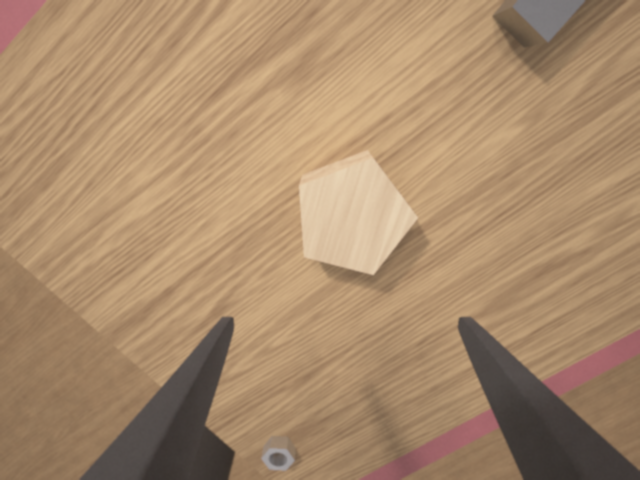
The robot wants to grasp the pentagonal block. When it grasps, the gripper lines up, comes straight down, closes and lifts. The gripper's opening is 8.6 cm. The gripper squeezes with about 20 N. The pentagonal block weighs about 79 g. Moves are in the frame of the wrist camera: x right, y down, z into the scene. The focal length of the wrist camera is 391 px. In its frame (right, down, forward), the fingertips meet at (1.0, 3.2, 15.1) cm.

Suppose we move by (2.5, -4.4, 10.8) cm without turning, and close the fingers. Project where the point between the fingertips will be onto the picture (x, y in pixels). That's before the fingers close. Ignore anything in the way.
(372, 221)

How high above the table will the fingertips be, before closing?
2.2 cm

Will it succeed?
No

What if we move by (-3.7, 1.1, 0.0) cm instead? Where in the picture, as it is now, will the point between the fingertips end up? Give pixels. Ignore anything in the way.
(250, 352)

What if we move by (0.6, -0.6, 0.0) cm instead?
(360, 305)

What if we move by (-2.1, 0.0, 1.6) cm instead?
(294, 314)

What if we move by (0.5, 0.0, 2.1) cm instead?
(354, 312)
